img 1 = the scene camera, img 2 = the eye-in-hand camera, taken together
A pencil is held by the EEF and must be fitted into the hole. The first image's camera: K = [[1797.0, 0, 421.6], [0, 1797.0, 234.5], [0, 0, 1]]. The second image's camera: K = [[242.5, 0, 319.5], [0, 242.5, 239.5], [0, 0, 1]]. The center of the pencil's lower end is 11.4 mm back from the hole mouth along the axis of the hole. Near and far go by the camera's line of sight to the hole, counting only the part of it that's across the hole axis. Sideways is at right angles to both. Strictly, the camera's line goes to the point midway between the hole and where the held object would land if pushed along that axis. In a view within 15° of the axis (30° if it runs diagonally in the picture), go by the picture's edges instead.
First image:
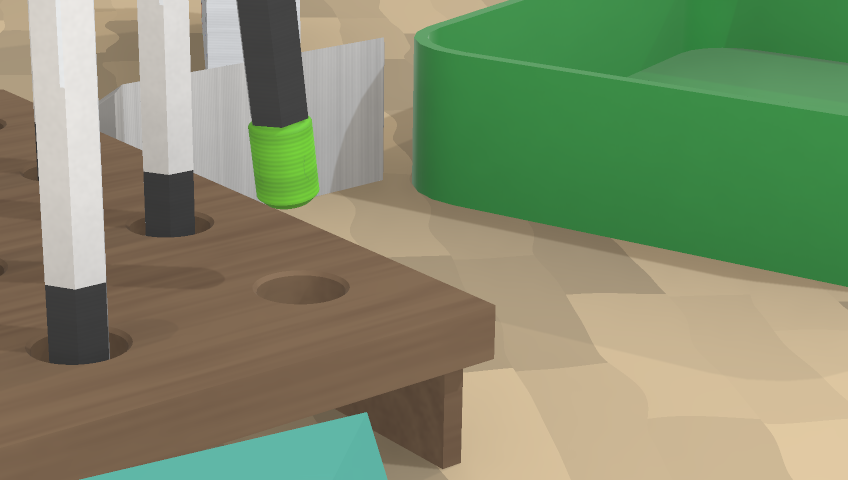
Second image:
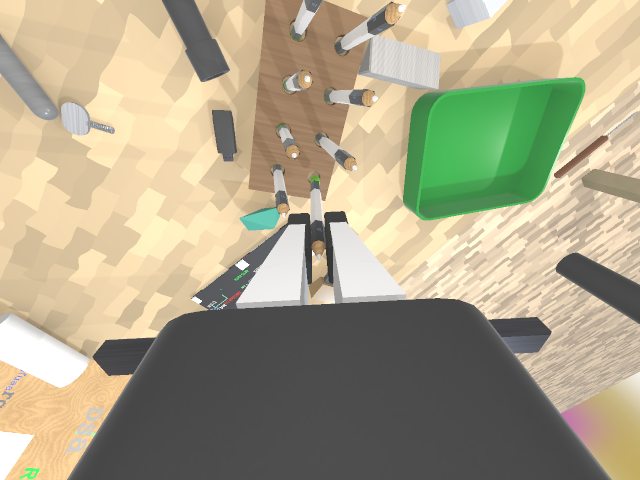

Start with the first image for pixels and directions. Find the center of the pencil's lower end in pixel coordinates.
(288, 199)

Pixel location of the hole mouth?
(301, 286)

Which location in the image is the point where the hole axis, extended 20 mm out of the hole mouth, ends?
(300, 133)

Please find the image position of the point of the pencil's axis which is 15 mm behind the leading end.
(275, 86)

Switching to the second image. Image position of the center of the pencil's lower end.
(315, 180)

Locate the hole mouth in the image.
(313, 177)

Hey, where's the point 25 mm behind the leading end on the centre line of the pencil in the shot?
(315, 190)

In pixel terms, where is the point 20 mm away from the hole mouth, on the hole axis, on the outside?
(317, 184)

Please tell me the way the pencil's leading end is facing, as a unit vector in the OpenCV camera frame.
[-0.03, -0.52, 0.85]

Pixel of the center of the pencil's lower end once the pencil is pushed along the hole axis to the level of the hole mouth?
(312, 176)

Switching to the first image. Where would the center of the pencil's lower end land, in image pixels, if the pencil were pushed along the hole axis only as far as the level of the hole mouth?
(289, 286)

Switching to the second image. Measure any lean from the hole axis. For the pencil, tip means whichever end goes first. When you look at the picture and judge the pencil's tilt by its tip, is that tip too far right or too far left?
The tip is too far right.

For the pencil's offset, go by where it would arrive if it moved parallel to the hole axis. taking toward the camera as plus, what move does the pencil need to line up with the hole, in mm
-1 mm

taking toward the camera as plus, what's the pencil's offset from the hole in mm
+1 mm
